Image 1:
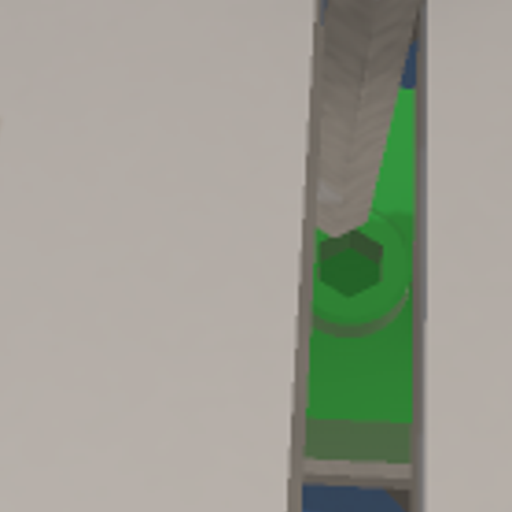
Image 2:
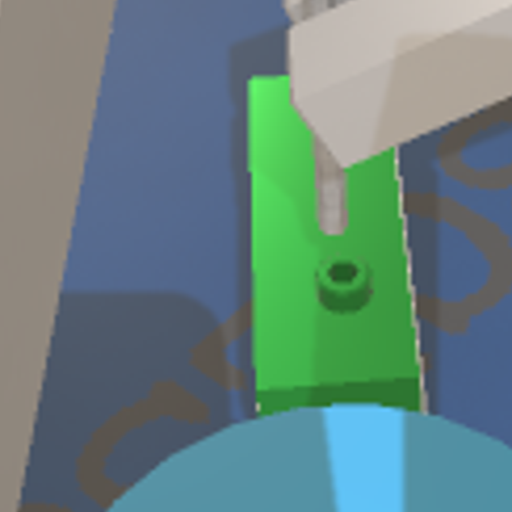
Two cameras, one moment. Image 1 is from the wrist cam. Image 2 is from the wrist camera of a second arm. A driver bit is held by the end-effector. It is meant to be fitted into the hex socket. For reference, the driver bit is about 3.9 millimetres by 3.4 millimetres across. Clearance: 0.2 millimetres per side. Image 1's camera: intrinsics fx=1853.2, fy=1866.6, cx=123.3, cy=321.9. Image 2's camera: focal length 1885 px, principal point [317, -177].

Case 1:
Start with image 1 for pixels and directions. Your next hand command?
Move the driver bit 0.9 mm to the right and 0.8 mm toward the bottom of the picture. Then push it straight in.
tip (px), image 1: [336, 205]
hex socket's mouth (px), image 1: [349, 262]
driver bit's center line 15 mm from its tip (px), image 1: [350, 120]
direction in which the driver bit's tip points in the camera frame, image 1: [0.07, 0.20, 0.98]
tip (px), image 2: [333, 227]
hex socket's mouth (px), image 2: [343, 272]
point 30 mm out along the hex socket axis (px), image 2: [328, 102]
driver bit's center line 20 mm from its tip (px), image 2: [325, 108]
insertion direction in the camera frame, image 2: [0.07, 0.84, 0.54]
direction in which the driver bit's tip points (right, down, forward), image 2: [0.05, 0.86, 0.51]
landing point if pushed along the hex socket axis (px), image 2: [337, 278]
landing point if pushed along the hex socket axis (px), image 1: [334, 249]
